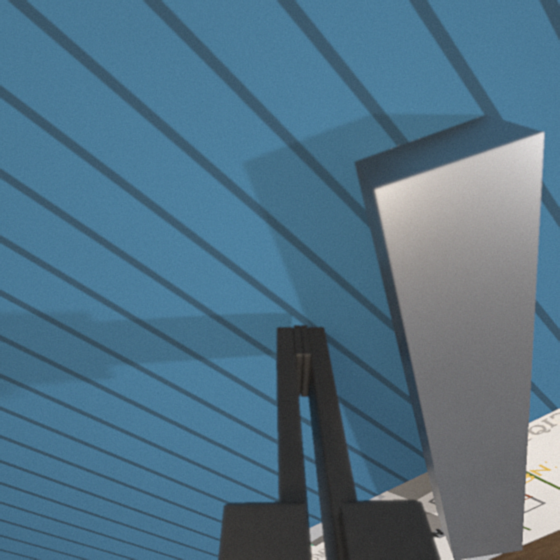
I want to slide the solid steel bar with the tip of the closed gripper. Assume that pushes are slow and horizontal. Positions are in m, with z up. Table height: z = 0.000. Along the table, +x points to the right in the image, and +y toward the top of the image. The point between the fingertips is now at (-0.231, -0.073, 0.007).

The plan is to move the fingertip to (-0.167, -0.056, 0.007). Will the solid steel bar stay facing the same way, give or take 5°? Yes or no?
No
